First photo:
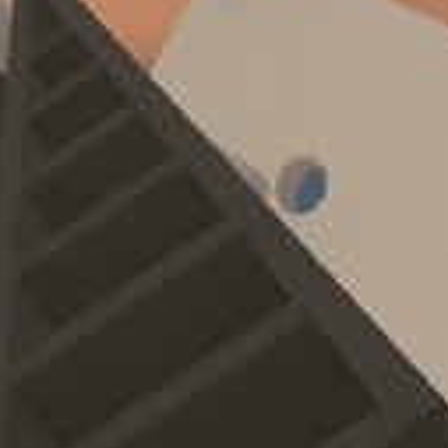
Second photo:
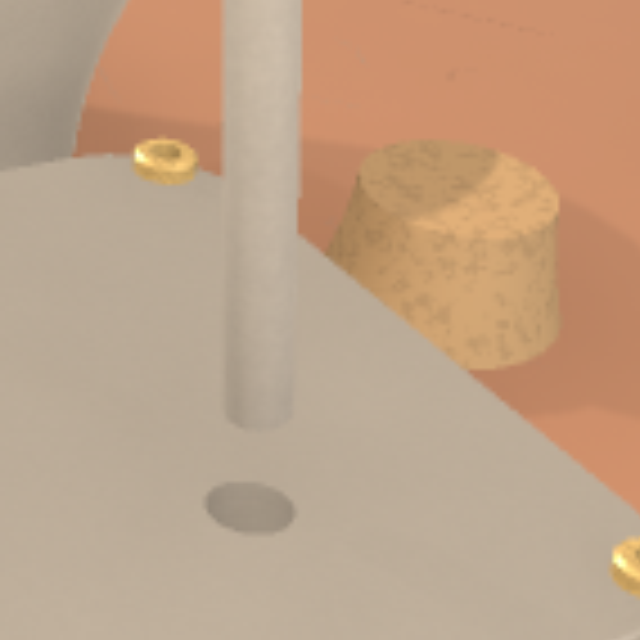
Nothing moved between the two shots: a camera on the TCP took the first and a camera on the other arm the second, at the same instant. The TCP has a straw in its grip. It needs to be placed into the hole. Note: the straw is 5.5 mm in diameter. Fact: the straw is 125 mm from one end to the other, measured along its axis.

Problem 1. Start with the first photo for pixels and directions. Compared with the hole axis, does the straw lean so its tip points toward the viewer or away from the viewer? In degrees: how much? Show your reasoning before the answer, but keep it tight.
If it were straight, the straw would be seen about 33° from end-on
It's seen about 22° from end-on
Its back end leans 33 - 22 = 11° toward the viewer, so its tip points away from the viewer
So: away, 11 degrees

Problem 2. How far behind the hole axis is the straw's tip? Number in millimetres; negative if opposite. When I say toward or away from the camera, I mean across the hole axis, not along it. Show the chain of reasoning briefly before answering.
The first photo: tip at [248, 191], hole at [301, 185]
The second photo: tip at [258, 408], hole at [250, 507]
Let g be the gap along the axis, d the offset away from the first photo's camera, and s the offset downward in the first photo
s ≈ 3.6 mm
In the first photo it looks 5.4 mm out along the axis: 0.52 g + 0.85 d - 0.01 s = 5.4
In the second photo it looks 7.7 mm out along the axis: 0.82 g + 0.38 d + 0.42 s = 7.7
Solving: g = 6.4 mm, d = 2.5 mm
So: +2.5
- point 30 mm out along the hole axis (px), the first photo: [175, 116]
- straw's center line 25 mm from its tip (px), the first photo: [174, 144]
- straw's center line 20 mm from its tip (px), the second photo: [260, 199]
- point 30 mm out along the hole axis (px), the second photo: [307, 164]
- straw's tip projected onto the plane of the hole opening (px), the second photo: [247, 475]
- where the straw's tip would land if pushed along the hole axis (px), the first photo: [273, 204]

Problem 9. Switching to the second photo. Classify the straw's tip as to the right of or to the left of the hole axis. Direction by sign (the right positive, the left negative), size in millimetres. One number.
-0.6
